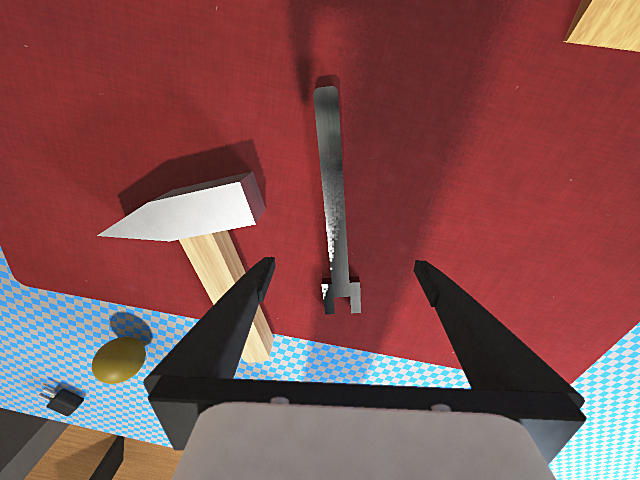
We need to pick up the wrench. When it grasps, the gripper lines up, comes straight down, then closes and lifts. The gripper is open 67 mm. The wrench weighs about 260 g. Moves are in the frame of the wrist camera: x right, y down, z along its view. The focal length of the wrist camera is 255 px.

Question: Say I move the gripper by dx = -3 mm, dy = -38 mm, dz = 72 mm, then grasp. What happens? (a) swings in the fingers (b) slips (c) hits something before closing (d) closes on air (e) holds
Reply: d
